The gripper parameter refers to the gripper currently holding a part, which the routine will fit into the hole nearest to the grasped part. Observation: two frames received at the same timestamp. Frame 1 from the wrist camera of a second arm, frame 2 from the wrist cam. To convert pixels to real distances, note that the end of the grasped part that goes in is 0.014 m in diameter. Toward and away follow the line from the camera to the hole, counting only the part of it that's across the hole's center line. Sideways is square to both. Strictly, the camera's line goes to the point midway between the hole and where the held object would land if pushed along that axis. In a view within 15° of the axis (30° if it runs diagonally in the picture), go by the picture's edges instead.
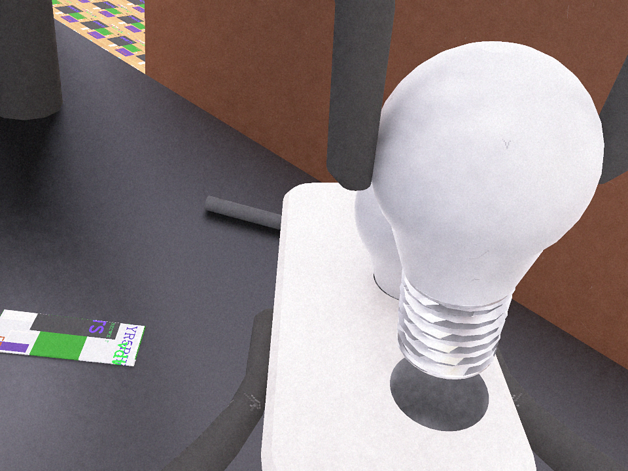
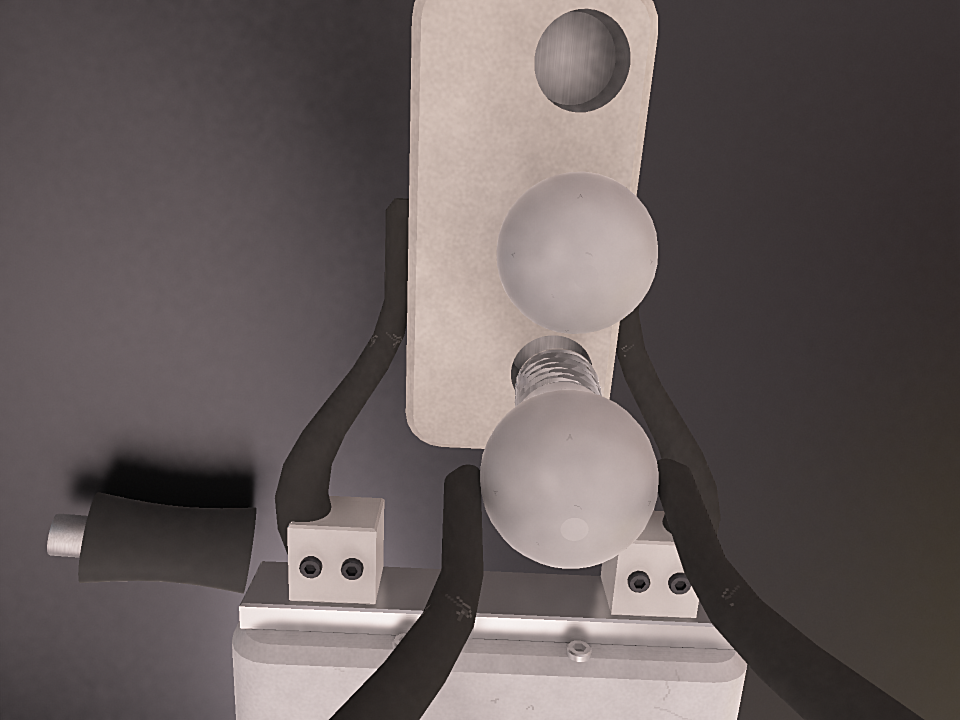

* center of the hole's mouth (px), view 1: (438, 388)
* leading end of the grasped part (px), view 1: (444, 342)
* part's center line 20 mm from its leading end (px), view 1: (465, 226)
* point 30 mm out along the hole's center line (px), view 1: (478, 220)
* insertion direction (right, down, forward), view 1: [0.00, 0.80, 0.60]
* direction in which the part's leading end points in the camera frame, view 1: [0.04, 0.79, 0.61]
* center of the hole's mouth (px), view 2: (551, 373)
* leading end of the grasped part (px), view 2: (556, 384)
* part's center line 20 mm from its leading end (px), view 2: (563, 444)
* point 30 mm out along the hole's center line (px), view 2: (569, 458)
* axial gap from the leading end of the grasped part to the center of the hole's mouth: 8.3 mm
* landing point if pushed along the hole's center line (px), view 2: (552, 365)
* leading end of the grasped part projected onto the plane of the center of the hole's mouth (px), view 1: (436, 379)
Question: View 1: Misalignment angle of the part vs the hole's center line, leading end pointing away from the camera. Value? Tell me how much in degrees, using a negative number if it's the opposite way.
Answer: +1
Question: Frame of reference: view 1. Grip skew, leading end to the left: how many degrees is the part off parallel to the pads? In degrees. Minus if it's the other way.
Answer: -3
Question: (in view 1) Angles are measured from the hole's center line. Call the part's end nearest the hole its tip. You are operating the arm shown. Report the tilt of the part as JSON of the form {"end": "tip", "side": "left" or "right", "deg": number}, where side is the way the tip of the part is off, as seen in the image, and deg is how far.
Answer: {"end": "tip", "side": "right", "deg": 2}
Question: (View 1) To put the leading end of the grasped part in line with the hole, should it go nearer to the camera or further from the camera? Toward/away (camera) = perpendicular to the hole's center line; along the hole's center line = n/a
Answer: nearer
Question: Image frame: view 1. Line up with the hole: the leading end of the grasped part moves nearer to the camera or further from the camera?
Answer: nearer
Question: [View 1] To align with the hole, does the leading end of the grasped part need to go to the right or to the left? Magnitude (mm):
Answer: 0.6 mm right
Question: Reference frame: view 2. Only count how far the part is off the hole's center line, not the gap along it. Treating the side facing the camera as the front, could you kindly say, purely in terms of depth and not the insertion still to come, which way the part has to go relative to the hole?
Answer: Toward the back
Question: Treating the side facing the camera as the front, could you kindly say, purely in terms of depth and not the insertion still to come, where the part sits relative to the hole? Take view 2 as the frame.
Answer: In front of it
